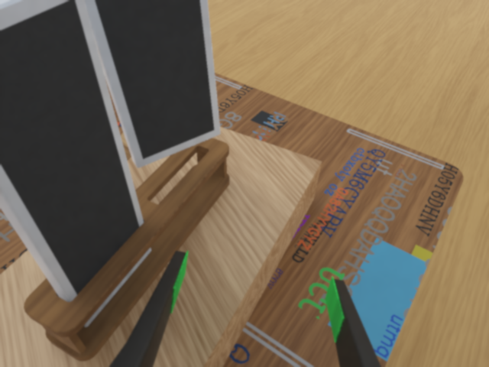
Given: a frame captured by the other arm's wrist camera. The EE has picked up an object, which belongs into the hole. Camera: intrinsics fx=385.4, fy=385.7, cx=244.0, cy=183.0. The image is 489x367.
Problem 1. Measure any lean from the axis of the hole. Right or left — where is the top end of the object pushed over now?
It is pushed over to the left.
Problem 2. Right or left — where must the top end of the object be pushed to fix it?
It must be pushed to the right.
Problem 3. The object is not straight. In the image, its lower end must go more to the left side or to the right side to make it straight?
left
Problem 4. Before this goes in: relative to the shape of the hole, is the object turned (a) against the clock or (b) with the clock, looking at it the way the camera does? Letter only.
b
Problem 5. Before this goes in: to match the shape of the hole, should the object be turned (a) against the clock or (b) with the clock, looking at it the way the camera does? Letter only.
a
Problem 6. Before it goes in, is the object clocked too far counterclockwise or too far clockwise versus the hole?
clockwise
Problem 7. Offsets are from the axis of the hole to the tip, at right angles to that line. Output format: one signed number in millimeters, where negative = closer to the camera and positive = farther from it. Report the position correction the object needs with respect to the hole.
-4.3
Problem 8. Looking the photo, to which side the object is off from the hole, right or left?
Right
